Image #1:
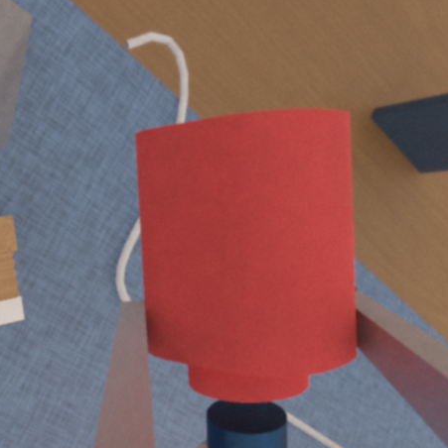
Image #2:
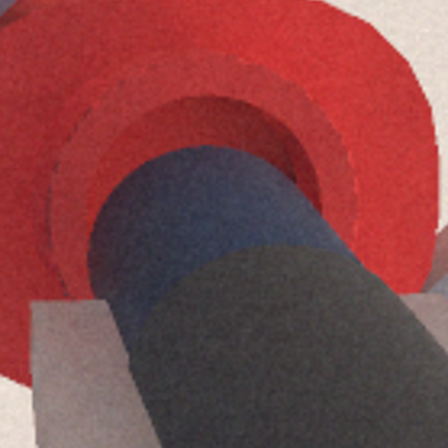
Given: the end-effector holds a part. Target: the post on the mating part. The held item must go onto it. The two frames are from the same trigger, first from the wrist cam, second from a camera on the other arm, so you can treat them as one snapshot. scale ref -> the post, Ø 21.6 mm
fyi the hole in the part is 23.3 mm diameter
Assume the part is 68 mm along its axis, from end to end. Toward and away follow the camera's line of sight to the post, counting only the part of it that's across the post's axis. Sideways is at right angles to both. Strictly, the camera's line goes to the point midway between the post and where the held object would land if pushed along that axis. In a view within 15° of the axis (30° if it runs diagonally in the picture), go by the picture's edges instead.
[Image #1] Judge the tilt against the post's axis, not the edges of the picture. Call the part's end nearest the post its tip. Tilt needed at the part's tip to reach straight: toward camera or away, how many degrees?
Away, 7°
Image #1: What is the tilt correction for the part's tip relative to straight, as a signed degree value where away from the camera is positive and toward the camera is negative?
+7°
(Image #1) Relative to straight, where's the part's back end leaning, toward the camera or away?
It's leaning away from the camera.
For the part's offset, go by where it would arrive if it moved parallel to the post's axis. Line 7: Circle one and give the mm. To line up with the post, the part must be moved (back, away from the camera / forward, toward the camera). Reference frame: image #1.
Back, away from the camera, 2 mm
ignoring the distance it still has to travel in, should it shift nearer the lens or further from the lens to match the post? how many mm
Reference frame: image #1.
further from the lens, 2 mm
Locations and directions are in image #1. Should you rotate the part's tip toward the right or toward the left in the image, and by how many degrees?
Toward the left, 2°
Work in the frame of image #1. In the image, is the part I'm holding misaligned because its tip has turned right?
Yes
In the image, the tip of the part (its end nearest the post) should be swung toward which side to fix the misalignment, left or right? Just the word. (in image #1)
left
